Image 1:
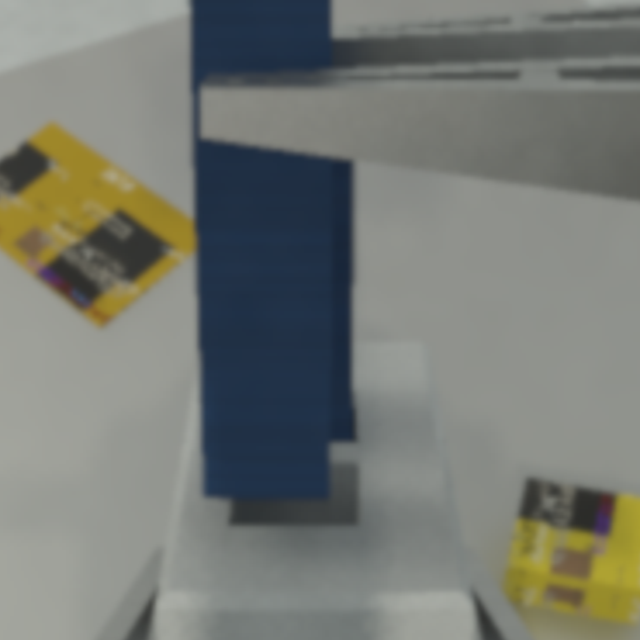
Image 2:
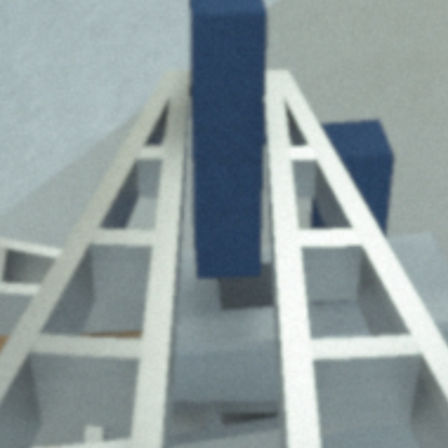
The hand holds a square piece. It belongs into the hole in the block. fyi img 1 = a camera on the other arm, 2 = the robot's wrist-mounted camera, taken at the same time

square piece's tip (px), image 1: (268, 471)
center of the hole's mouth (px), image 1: (296, 493)
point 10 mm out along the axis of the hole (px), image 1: (295, 402)
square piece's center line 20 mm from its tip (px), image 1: (266, 274)
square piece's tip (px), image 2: (226, 259)
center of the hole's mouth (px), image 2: (252, 285)
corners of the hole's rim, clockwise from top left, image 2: (215, 265), (281, 261), (290, 305), (220, 310)
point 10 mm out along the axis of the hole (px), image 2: (253, 246)
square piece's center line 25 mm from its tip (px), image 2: (226, 153)
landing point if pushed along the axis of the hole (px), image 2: (226, 278)
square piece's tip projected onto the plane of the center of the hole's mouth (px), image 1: (269, 516)

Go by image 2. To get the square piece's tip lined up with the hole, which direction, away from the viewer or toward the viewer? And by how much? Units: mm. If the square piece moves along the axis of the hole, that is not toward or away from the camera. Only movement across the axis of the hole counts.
toward, 2.0 mm

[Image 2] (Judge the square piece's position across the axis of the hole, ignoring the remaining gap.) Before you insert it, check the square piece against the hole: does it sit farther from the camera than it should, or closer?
Farther

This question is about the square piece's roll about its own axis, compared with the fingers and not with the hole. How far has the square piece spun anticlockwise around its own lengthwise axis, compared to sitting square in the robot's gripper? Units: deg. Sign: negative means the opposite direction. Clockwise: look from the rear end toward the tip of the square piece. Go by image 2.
4.8

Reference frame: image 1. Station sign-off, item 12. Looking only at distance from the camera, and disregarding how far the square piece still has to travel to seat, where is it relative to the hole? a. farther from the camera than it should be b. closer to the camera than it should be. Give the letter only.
b

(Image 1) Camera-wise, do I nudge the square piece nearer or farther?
farther

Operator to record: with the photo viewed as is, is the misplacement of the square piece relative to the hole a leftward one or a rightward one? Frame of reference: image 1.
Leftward
